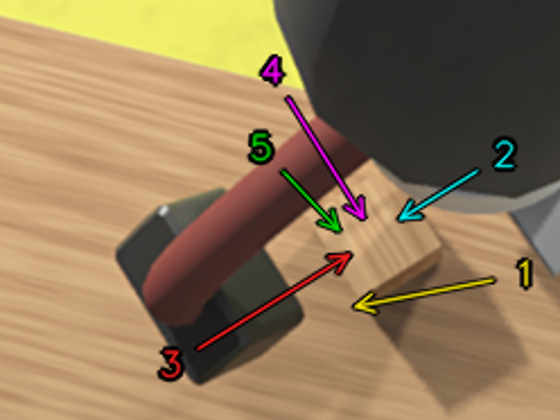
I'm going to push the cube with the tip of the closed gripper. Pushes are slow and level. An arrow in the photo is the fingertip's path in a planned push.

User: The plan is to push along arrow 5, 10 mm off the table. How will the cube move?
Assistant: It slides, and turns counterclockwise by about 20° (seen from above).
